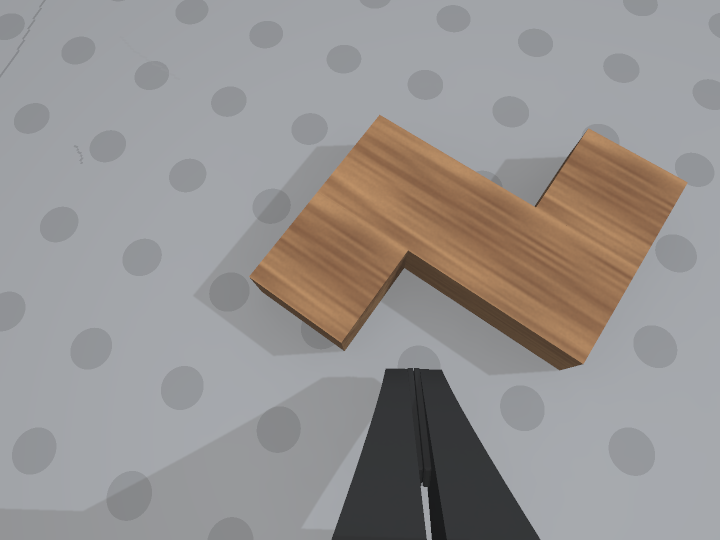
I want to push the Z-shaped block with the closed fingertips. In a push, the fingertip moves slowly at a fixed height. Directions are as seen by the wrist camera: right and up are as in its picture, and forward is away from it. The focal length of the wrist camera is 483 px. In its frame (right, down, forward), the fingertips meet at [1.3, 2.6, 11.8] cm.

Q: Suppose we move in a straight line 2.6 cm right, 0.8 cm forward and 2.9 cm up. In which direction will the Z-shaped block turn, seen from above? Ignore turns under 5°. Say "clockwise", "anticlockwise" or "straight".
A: anticlockwise

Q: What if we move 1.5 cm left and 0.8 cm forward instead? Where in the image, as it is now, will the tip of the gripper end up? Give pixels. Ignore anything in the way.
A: [352, 368]

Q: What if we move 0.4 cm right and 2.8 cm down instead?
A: [429, 489]
